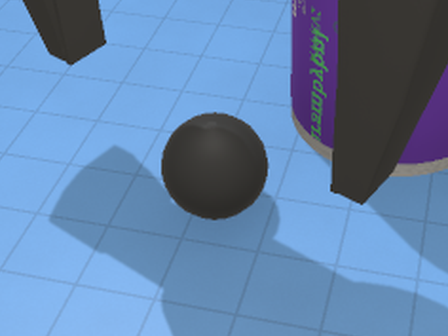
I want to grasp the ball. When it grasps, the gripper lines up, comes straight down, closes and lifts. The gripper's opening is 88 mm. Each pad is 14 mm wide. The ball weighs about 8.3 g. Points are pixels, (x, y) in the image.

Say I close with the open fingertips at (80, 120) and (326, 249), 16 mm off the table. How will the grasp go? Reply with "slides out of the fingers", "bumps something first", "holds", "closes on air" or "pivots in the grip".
holds
